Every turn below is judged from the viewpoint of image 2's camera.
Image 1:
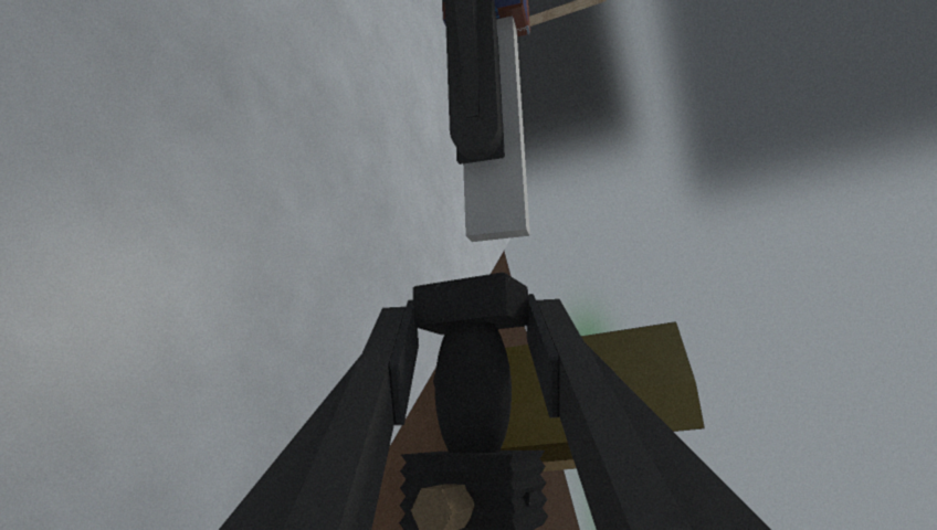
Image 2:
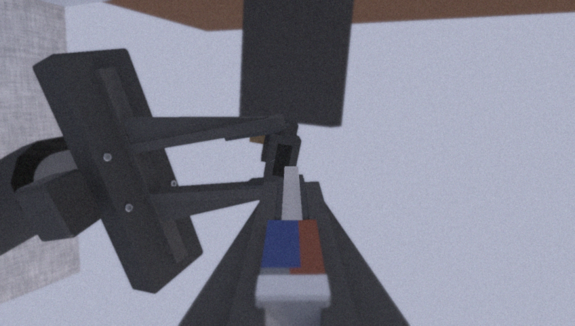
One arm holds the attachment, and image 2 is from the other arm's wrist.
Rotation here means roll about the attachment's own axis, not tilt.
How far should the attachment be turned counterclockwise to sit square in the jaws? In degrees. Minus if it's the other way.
26
